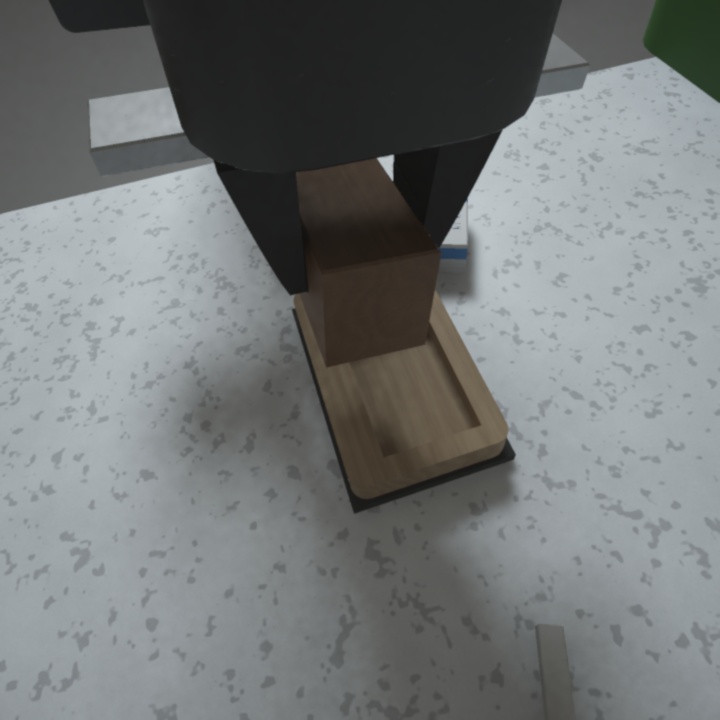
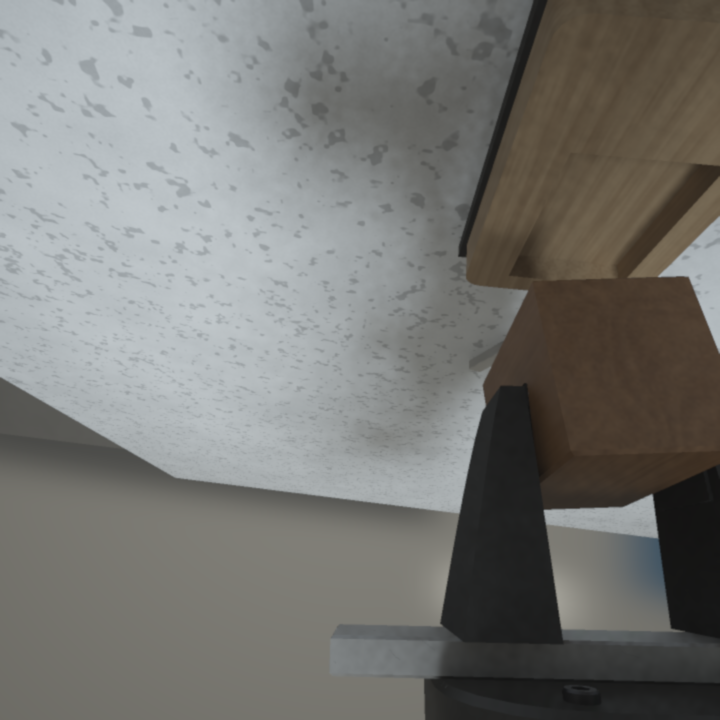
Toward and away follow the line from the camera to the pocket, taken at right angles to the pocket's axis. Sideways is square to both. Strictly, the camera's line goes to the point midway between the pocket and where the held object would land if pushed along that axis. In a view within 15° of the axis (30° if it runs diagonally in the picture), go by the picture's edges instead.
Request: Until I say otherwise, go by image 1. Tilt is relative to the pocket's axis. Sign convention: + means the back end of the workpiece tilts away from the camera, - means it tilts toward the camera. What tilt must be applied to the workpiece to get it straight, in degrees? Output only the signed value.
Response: -7
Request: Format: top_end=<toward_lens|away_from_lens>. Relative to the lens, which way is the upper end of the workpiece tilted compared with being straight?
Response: top_end=away_from_lens
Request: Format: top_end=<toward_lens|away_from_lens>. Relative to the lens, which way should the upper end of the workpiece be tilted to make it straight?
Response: top_end=toward_lens
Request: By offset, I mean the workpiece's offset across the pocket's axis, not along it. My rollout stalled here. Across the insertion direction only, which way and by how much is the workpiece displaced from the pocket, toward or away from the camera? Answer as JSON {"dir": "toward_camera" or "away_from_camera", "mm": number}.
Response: {"dir": "away_from_camera", "mm": 5.9}
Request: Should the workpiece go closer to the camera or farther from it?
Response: Closer
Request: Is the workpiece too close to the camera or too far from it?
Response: Too far
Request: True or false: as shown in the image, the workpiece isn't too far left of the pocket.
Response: False
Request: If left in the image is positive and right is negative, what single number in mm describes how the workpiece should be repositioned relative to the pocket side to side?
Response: -15.8 mm
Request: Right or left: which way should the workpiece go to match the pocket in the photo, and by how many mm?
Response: Right, 15.8 mm
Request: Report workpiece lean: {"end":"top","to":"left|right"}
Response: {"end":"top","to":"right"}
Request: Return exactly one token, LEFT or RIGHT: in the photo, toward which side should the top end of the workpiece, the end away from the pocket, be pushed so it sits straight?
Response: LEFT
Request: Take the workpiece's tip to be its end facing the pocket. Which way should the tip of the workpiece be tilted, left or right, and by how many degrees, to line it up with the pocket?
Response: Right, 7 degrees
